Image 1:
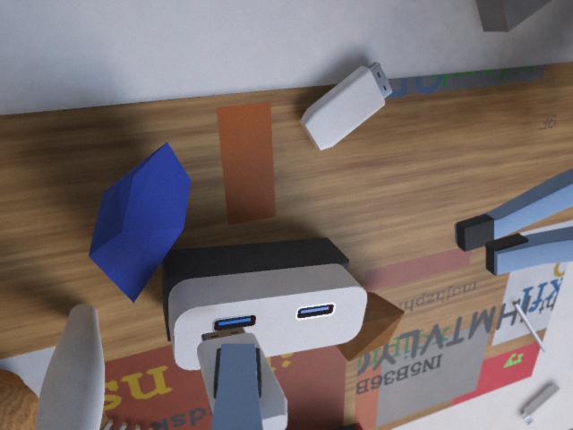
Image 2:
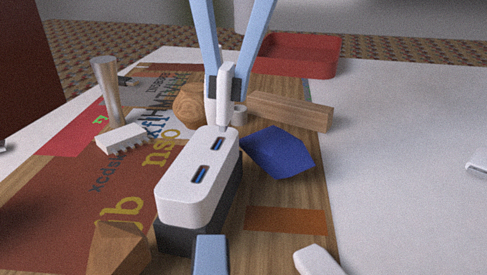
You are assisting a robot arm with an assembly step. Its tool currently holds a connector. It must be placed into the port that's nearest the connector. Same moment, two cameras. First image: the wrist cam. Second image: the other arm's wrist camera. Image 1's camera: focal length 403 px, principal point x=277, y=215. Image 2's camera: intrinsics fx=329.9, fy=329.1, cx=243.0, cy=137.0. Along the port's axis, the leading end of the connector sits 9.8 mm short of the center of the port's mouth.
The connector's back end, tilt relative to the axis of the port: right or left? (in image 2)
Right

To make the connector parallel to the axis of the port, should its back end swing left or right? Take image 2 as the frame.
Left

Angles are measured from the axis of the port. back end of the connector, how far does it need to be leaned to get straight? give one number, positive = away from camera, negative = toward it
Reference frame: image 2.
+1.6°

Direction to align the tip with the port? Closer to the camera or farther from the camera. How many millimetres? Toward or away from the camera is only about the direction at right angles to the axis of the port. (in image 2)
5.9 mm closer

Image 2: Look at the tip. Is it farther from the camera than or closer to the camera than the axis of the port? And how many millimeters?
5.9 mm farther

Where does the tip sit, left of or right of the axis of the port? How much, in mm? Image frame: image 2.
5.5 mm right

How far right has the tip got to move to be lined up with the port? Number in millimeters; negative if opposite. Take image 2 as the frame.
-5.5
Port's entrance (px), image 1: x=235, y=323
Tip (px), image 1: x=222, y=335
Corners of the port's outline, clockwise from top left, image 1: x=214, y=320, x=256, y=314, x=255, y=325, x=214, y=331
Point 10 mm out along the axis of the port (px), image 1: x=241, y=339
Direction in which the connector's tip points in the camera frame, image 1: [-0.34, -0.33, 0.88]
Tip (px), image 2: x=225, y=126
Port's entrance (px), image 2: x=218, y=143
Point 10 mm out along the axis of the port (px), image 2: x=217, y=130
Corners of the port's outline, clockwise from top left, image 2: x=218, y=136, x=225, y=137, x=218, y=150, x=210, y=149
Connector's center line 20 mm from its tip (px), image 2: x=225, y=100
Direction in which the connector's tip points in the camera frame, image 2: [-0.05, 0.84, 0.54]
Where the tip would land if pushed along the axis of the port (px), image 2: x=225, y=138
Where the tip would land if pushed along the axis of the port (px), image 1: x=217, y=318

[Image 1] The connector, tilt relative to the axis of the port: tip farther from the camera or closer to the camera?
Farther

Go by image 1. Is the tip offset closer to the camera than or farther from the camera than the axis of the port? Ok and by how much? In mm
5.4 mm closer

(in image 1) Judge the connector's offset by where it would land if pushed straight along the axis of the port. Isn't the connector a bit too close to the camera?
Yes
